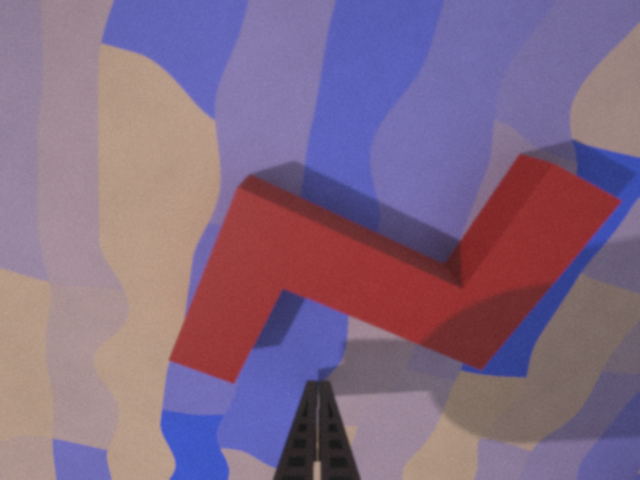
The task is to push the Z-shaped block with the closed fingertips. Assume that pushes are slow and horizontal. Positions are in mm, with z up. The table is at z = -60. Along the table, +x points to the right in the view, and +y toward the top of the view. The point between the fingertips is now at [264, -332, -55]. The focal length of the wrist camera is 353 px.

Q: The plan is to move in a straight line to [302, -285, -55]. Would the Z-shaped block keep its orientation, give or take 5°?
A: No

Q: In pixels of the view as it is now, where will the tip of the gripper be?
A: [432, 286]

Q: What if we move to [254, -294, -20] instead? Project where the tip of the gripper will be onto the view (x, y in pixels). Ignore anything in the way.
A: [276, 387]

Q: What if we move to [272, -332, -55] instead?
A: [337, 393]
